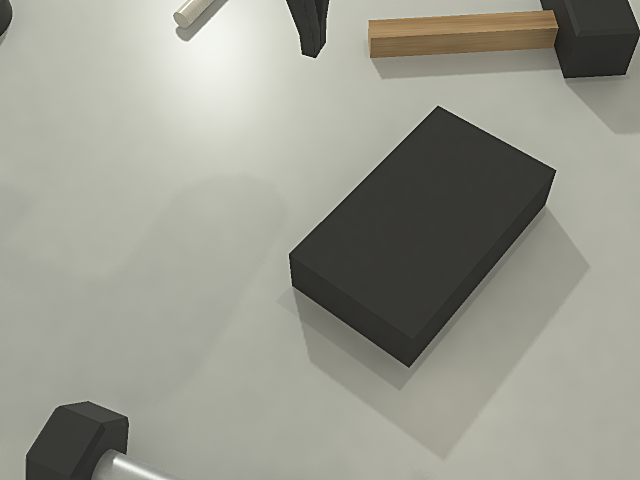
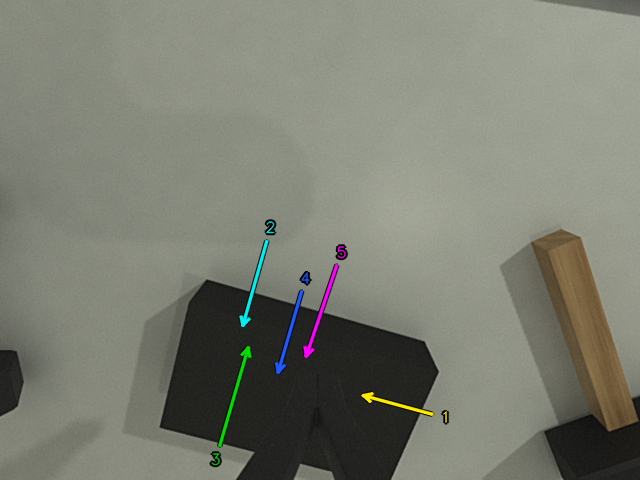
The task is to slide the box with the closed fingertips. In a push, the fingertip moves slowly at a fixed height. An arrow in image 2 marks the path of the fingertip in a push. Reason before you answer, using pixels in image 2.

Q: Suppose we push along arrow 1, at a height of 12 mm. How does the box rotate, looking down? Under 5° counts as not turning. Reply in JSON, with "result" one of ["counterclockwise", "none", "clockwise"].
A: Center of mass: [297, 382]
Path: [431, 414] to [363, 395]
Looking along the push, its line passes 1 mm left of the center of mass.
That leaves almost no lever to turn it.
Answer: {"result": "none"}
